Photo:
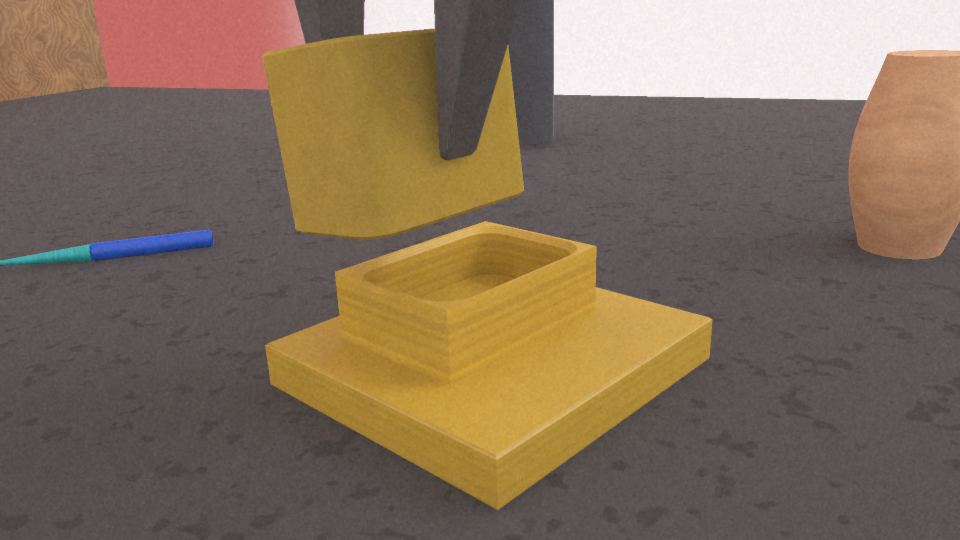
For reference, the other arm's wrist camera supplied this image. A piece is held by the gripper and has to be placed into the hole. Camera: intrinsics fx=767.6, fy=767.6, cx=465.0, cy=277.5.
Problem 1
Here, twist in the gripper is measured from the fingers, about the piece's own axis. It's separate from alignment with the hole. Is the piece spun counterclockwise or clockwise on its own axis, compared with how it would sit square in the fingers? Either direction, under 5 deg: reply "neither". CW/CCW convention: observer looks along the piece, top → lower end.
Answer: neither
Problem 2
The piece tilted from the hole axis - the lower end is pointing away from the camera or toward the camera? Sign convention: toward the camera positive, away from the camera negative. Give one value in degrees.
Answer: +5
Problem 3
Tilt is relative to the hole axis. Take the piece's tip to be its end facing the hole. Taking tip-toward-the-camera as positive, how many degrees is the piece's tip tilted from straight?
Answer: 5 degrees
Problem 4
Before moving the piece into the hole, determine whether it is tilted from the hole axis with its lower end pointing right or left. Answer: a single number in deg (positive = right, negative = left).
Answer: +5
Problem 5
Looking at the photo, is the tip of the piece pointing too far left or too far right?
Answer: It's pointing too far right.
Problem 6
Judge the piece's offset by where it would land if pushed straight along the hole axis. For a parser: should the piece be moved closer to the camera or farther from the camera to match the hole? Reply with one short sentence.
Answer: It should be moved farther from the camera.
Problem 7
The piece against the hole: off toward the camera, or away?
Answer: toward the camera
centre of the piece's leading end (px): (413, 211)
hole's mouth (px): (469, 258)
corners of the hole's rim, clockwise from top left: (350, 271), (486, 224), (581, 246), (446, 303)
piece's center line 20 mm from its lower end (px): (402, 137)
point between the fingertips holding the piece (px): (397, 140)
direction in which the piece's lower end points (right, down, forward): [0.13, 0.95, 0.27]
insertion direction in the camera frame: [0.04, 0.94, 0.35]
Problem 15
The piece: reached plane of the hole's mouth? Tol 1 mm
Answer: no
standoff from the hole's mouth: 21.0 mm
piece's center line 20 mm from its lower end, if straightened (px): (409, 138)
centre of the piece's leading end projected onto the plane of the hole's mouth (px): (418, 283)
